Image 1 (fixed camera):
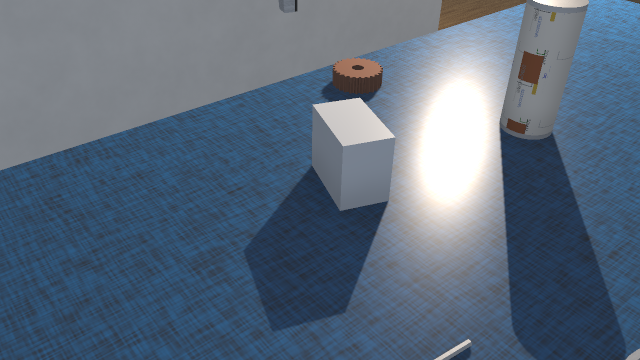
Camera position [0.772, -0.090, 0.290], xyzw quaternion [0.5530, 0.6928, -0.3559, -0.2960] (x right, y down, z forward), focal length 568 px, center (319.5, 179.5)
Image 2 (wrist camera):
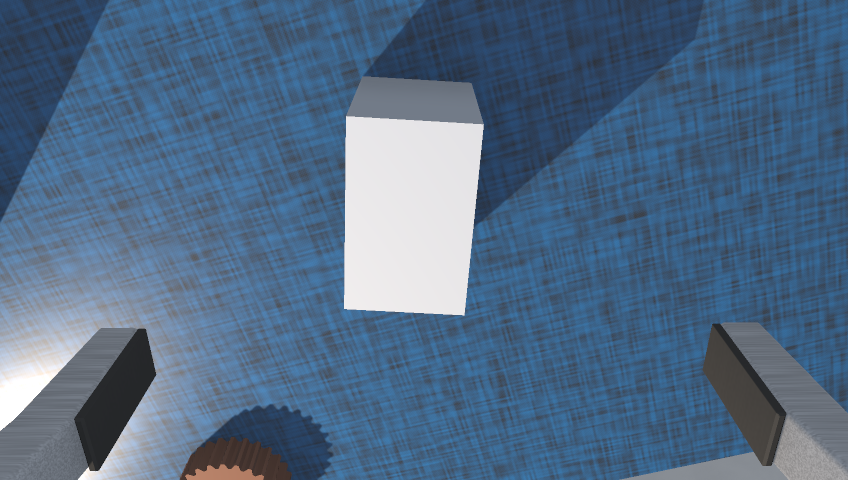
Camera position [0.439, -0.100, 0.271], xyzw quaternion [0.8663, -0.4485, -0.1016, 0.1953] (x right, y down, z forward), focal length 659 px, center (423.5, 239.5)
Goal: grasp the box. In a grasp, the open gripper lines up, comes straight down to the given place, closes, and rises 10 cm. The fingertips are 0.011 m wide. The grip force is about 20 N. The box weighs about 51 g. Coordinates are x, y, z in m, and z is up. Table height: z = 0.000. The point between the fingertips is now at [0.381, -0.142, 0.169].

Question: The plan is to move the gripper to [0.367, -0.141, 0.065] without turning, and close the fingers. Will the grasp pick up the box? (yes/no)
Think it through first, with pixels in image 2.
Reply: Open fingertips: [245, 201] and [553, 198]
Their height above the table: 0.065 m
Way in: clear.
Between the pads: nothing. They close 0.002 m short of it.
Answer: no

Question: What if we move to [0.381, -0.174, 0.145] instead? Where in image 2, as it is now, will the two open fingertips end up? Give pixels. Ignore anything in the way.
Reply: [316, 359] and [766, 355]

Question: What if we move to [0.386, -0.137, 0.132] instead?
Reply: [201, 239] and [646, 235]
